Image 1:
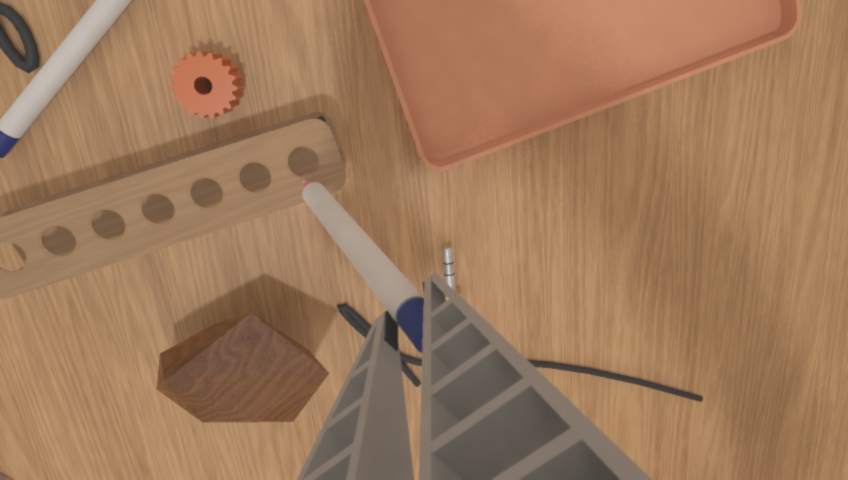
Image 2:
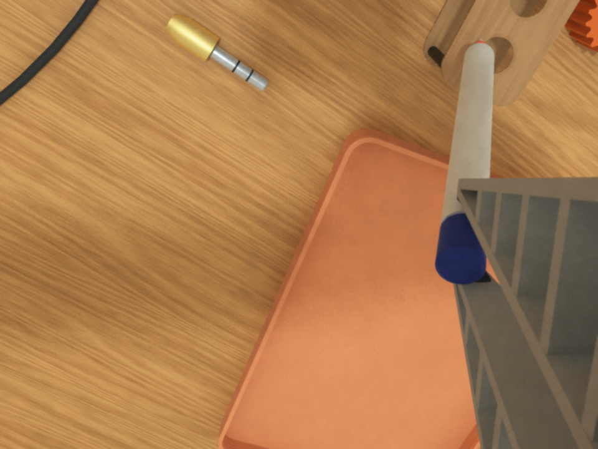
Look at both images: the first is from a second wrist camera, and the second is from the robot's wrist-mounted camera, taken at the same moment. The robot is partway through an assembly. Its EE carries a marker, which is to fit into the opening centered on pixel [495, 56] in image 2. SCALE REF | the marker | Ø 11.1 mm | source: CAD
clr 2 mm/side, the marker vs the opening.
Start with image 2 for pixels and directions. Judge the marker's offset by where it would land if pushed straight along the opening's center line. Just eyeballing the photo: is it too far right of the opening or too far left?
It's too far left.
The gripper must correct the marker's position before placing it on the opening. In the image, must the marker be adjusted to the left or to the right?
To the right
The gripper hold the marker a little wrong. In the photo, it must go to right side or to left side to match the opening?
Right side
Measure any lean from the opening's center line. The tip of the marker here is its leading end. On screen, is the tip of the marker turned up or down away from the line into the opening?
up
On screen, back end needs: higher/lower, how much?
Higher, 8.8°
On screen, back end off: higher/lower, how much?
Lower, 8.8°
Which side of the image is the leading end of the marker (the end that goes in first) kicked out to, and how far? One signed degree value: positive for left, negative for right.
-16.0°
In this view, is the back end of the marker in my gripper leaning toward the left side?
Yes
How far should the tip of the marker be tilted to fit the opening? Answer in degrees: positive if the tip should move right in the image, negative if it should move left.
-16.0°
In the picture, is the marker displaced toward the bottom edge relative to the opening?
No
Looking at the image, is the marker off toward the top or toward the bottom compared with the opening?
It's off toward the top of the image.
